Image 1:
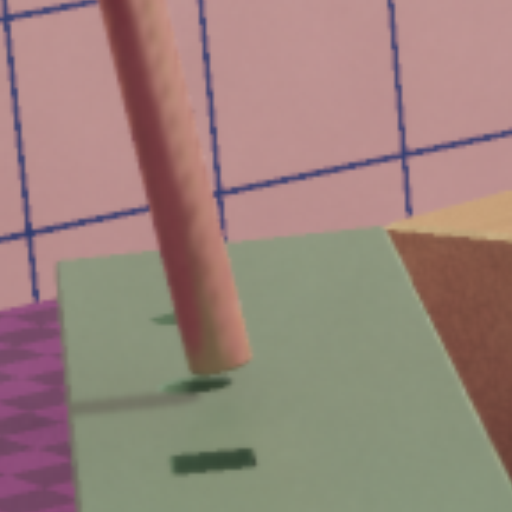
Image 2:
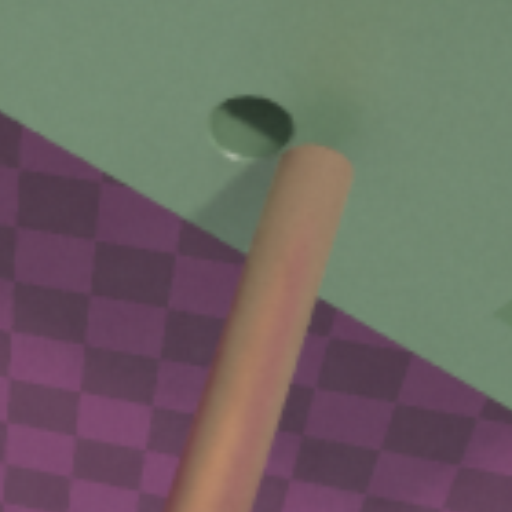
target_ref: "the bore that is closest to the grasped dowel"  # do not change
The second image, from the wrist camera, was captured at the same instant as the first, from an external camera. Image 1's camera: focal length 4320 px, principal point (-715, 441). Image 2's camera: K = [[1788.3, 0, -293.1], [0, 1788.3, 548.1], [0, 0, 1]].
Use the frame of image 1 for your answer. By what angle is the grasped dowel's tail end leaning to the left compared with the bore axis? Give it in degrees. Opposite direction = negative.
8
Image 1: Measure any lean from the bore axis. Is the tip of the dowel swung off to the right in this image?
Yes.
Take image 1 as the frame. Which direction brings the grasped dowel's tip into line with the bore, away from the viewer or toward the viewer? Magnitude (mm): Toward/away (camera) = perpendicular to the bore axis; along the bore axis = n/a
4 mm away
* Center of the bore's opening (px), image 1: (195, 384)
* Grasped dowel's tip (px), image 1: (221, 366)
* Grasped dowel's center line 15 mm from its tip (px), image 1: (176, 185)
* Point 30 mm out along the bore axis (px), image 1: (158, 14)
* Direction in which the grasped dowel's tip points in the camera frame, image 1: [0.27, 0.95, 0.18]
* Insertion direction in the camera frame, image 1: [0.14, 0.97, 0.21]
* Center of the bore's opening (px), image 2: (250, 129)
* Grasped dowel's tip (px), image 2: (316, 166)
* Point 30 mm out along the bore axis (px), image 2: (161, 473)
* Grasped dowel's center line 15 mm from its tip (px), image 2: (258, 346)
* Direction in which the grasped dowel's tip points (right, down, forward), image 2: [0.37, -0.84, 0.38]
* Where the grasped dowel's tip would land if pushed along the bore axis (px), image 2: (321, 144)
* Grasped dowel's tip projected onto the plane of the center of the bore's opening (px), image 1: (223, 393)
